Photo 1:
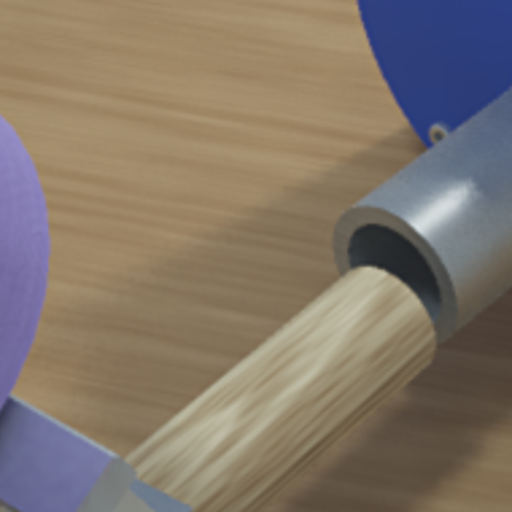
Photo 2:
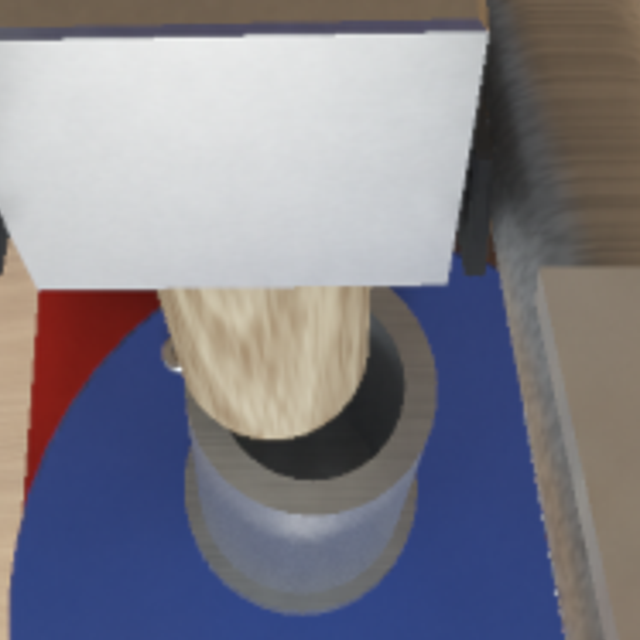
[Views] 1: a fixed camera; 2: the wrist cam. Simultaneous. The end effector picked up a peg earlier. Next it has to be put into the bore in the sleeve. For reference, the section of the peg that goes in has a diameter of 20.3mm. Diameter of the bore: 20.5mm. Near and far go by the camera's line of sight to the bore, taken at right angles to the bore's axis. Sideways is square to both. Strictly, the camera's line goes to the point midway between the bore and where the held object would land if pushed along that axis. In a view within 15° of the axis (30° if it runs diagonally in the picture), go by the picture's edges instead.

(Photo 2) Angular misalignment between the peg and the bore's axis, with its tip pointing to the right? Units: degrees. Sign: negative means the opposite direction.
2
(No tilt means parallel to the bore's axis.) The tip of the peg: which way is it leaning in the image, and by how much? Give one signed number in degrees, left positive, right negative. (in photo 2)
-2°
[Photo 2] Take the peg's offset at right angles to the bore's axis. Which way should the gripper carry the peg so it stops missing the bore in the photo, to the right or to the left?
It should carry it to the right.
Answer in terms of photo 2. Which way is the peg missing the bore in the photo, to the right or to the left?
It's missing it to the left.
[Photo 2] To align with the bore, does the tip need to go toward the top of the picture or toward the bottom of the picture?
Down
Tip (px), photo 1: (387, 319)
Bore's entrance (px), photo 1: (394, 276)
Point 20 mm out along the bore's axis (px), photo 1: (315, 338)
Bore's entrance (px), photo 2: (310, 382)
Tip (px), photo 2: (272, 340)
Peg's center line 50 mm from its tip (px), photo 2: (251, 166)
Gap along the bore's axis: 6.9 mm
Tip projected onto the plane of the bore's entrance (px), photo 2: (272, 358)
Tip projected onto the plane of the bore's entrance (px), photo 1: (413, 298)
